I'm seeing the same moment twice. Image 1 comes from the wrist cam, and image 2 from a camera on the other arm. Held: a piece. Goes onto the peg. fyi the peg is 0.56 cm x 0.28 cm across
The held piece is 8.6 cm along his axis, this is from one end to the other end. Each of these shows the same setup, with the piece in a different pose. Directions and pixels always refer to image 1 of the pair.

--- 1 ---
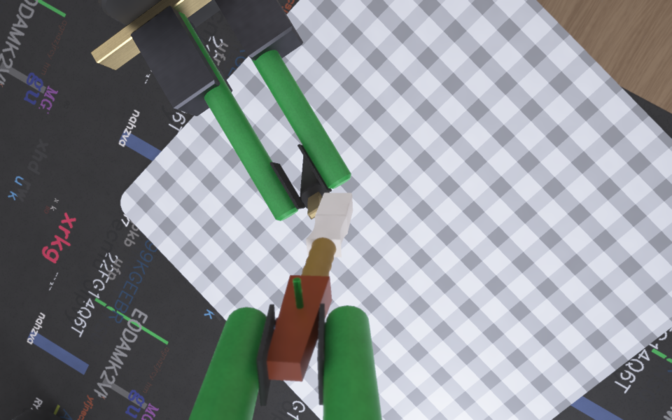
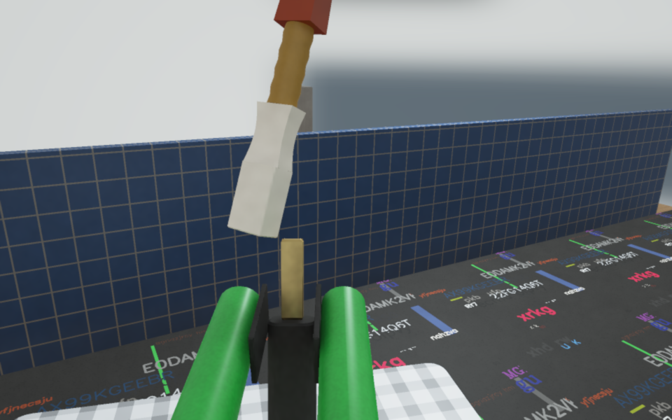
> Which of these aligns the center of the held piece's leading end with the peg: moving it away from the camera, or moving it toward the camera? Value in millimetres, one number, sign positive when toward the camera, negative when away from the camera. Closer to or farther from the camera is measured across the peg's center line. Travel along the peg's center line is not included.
-4.7
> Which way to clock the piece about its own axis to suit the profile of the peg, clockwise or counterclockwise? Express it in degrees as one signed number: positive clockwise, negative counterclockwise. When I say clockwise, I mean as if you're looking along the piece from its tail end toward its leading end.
-29
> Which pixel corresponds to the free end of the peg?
(315, 214)
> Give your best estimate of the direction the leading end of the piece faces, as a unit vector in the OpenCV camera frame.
[0.15, -0.46, 0.87]
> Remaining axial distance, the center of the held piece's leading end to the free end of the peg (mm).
1.6 mm

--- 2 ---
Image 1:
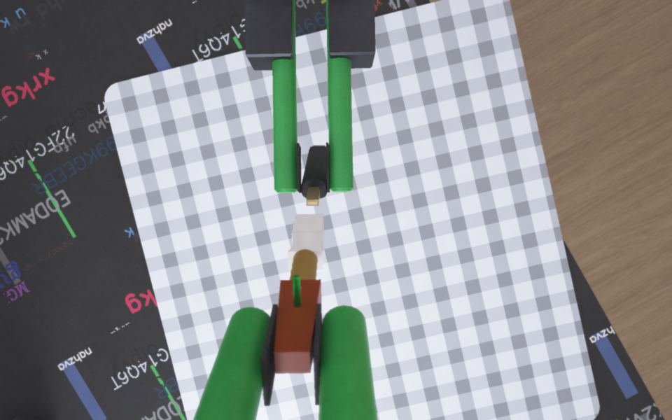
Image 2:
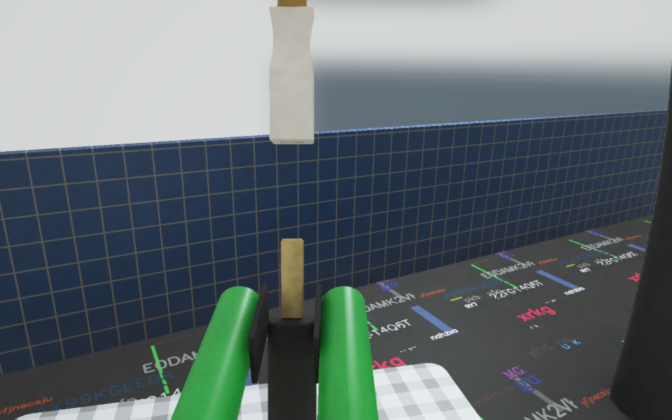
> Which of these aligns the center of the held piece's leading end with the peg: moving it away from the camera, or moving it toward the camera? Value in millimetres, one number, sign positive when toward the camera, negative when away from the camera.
0.0
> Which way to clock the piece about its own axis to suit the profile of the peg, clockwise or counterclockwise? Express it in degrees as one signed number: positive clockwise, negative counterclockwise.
0
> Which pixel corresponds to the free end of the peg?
(312, 203)
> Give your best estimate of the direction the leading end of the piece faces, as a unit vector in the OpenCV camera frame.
[0.00, -0.34, 0.94]
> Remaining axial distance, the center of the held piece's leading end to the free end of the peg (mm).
25.1 mm

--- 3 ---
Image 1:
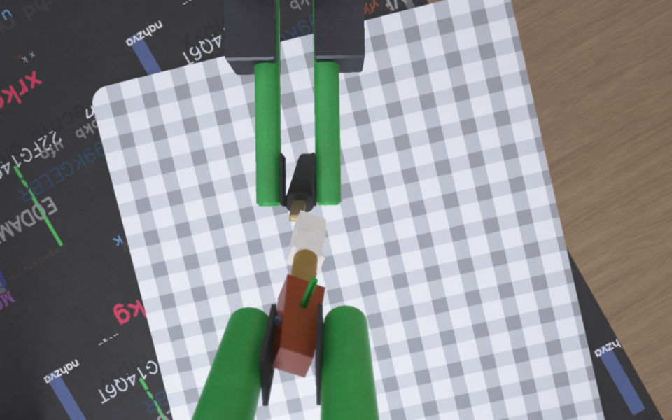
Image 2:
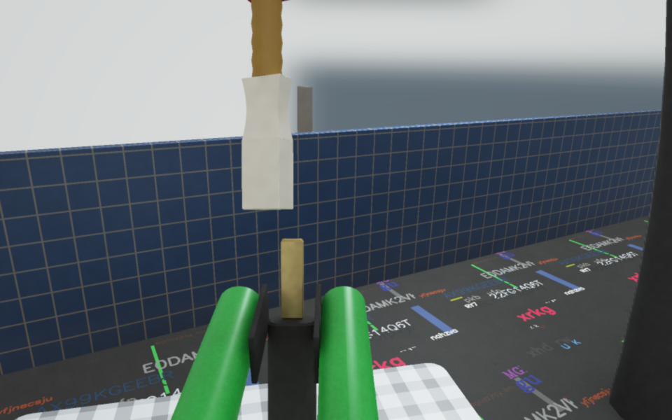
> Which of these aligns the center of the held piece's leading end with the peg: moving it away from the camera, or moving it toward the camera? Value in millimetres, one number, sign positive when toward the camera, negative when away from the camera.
-2.0
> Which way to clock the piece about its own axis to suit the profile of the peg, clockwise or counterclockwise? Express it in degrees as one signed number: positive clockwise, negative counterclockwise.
-23
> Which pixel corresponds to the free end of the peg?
(295, 218)
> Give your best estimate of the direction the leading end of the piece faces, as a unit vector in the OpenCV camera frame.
[0.00, -0.34, 0.94]
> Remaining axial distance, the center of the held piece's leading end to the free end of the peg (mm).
7.6 mm

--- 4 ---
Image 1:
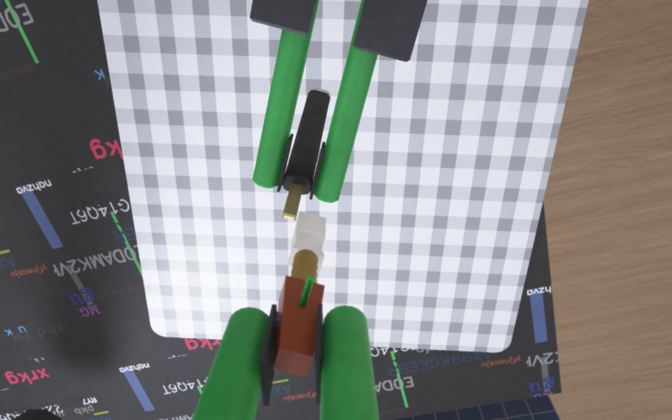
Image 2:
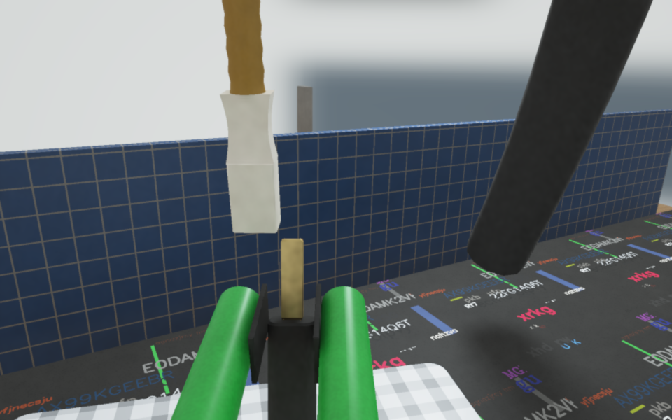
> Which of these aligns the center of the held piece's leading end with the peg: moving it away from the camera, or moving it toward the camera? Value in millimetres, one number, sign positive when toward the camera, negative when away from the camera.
-2.4
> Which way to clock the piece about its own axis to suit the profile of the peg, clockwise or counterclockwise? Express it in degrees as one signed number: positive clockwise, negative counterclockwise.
-2
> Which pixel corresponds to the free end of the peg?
(289, 217)
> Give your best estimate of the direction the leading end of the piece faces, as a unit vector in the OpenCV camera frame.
[0.00, -0.34, 0.94]
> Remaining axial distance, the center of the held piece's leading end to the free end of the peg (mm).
3.3 mm

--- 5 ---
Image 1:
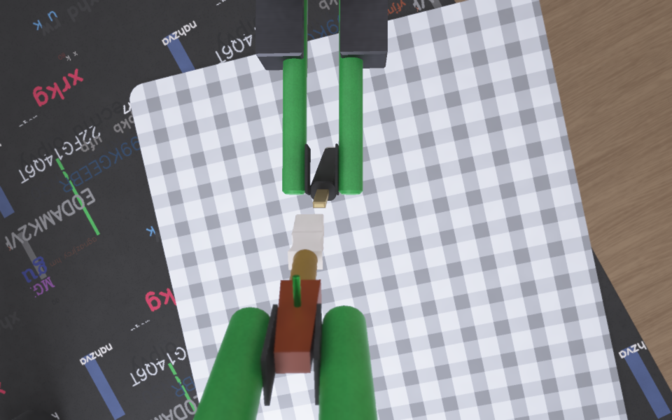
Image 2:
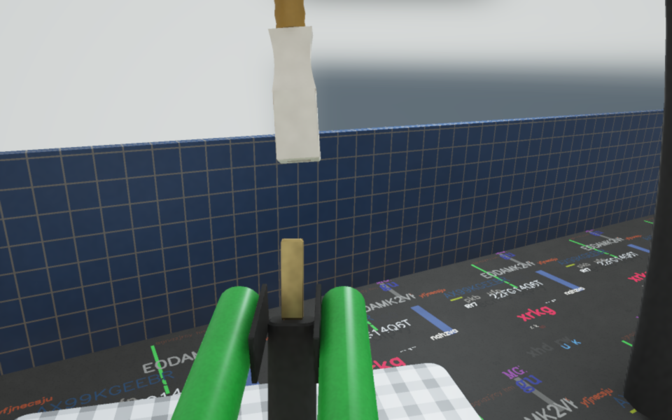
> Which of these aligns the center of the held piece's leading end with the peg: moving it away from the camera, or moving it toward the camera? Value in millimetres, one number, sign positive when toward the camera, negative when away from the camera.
1.1
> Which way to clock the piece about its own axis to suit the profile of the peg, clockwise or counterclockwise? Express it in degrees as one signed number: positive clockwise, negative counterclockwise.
0
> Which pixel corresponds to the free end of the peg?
(319, 205)
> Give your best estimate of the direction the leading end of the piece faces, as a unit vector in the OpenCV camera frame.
[0.00, -0.34, 0.94]
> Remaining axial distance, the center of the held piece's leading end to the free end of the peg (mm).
20.3 mm

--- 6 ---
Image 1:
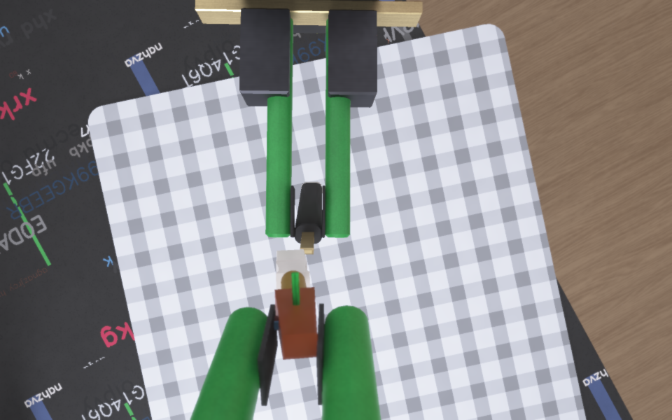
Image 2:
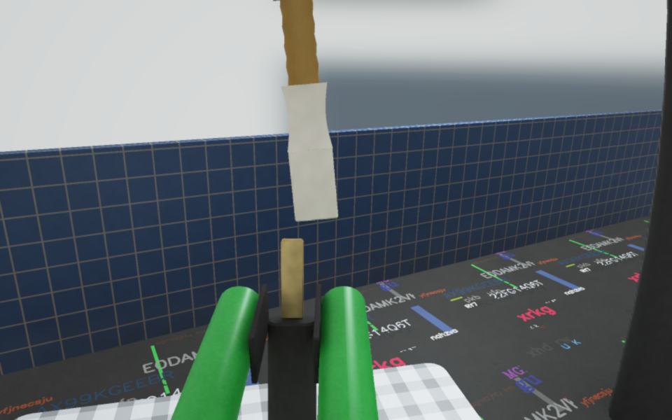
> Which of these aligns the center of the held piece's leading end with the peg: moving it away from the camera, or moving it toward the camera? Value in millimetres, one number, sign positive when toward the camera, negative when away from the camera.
1.9
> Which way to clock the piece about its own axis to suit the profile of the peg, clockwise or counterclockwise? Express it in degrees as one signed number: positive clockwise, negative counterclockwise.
2
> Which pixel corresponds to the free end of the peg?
(306, 251)
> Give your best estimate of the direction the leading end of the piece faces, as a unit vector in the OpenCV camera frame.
[-0.11, -0.12, 0.99]
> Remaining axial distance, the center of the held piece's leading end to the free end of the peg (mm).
5.7 mm
